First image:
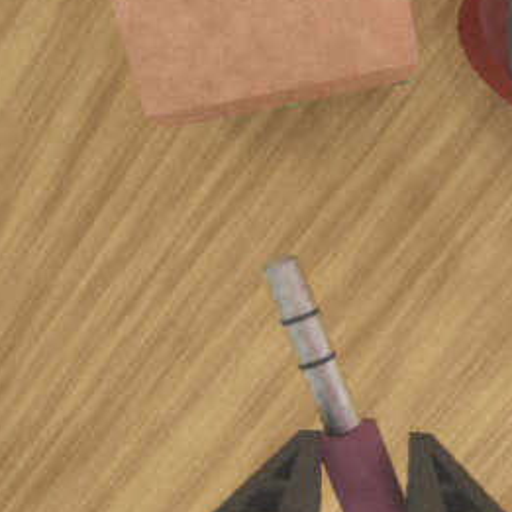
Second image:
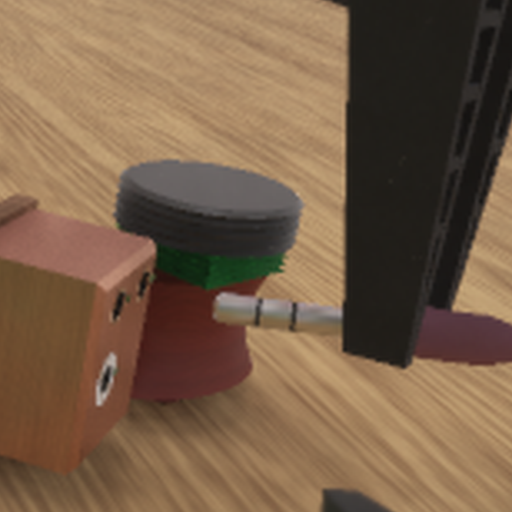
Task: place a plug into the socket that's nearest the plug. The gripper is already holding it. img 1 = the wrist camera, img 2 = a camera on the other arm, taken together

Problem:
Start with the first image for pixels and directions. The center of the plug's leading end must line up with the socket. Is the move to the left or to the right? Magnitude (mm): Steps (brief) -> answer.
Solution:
Tip at (277, 258), socket at (246, 112)
Gap along the axis ≈ 21.5 mm
Pushed straight in, it lands at (240, 113)
Its miss has a component of 6.8 px to the left
Scale that way ≈ 6.82 px/mm
Offset = 6.8 / 6.82 = 1.0 mm
Final answer: right, 1.0 mm
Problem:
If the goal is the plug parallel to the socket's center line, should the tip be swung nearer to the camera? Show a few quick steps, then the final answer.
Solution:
If it were straight, the plug would be seen about 100° from end-on
It's seen about 93° from end-on
Its tail end leans 100 - 93 = 7° nearer to the camera, so its tip points further from the camera
Final answer: yes
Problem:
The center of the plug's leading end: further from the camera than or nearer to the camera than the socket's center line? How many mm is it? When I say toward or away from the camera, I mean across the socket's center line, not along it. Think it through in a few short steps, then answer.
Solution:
The first image: tip at (277, 258), socket at (246, 112)
The second image: tip at (215, 307), socket at (118, 305)
Let g be the gap along the axis, d the offset away from the first image's camera, and s the offset to the right in the first image
s ≈ -1.0 mm
In the first image it looks 21.5 mm out along the axis: 1.0 g = 21.5
In the second image it looks -5.3 mm across the axis (down is positive): 0.98 d - 0.22 s = -5.3
Solving: g = 21.5 mm, d = -5.6 mm
Final answer: nearer, 5.6 mm
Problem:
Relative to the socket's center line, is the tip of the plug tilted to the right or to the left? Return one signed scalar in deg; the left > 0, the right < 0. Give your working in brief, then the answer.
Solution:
Tip at (277, 258)
30 mm back along its center line: (345, 432)
If it were straight, that would be at (322, 432)
The difference has a component of 22.5 px to the right
At about 6.05 px/mm, that's 22.5 / 6.05 = 3.7 mm
Its tail end leans asin(3.7 / 30) = 7° that way, so its tip points to the left
Final answer: 7
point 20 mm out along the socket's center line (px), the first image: (279, 242)
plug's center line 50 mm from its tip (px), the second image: (451, 336)
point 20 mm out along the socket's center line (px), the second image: (203, 329)
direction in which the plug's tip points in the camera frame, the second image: [-0.98, -0.14, 0.16]
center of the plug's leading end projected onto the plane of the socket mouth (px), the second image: (122, 282)
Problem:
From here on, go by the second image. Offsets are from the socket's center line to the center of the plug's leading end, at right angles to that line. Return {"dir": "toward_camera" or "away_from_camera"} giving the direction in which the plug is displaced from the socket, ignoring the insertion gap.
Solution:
{"dir": "toward_camera"}
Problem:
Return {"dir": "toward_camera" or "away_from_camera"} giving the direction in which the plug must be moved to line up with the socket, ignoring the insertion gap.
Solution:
{"dir": "away_from_camera"}
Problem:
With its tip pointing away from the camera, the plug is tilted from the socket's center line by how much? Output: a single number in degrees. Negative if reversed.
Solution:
-6
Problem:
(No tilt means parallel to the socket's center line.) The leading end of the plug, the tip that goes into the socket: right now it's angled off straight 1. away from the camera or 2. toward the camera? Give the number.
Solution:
2
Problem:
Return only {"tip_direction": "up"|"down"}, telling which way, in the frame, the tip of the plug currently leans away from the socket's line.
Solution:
{"tip_direction": "down"}
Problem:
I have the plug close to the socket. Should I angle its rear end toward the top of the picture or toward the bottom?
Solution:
Bottom
